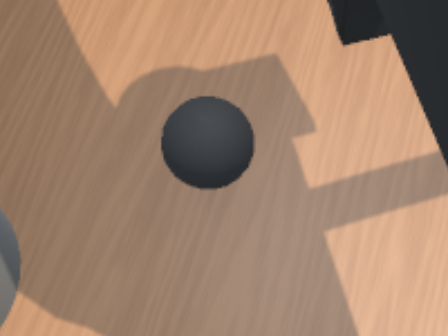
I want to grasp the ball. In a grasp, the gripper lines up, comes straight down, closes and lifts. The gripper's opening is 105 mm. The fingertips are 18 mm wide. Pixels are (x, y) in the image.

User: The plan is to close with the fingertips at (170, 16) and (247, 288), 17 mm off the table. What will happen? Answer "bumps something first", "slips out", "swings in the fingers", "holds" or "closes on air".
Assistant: holds
